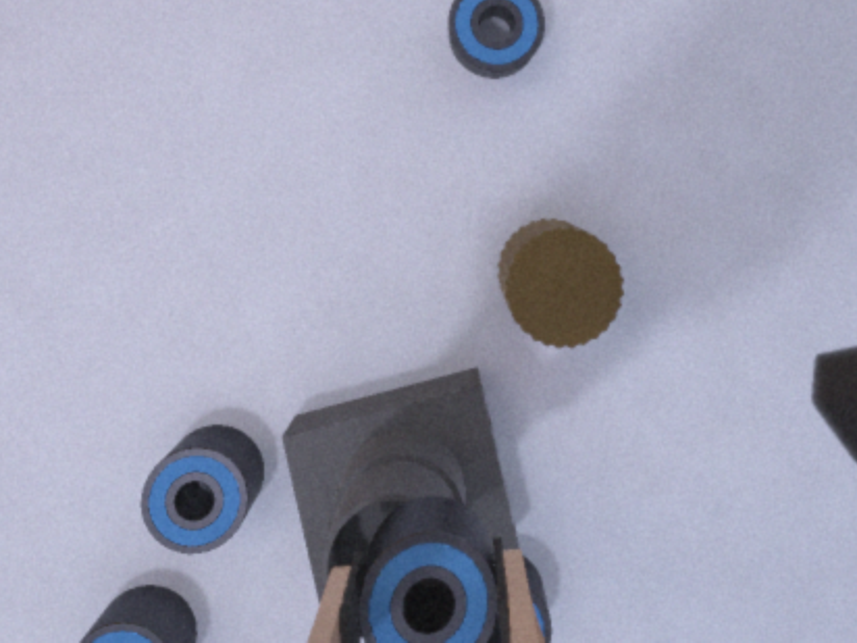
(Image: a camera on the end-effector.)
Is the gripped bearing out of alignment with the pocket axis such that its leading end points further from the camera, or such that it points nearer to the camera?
Further
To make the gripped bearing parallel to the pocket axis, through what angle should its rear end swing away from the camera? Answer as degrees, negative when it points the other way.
3
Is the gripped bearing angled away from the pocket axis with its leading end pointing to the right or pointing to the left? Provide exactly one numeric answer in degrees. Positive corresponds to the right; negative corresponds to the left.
-1
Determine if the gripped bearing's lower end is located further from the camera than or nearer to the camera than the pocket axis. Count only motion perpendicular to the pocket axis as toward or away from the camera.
Nearer
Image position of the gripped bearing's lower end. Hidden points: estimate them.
(430, 561)
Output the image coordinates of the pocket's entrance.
(391, 564)
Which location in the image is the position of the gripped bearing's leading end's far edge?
(423, 628)
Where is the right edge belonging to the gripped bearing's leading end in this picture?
(492, 564)
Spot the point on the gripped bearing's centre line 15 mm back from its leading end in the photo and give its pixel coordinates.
(428, 604)
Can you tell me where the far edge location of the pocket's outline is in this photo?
(384, 629)
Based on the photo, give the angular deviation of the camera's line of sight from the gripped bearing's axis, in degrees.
33°
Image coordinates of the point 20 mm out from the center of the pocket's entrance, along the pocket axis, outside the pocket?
(382, 627)
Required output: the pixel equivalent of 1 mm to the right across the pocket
3.7
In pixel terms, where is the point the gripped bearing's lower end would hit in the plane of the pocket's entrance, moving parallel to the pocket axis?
(430, 557)
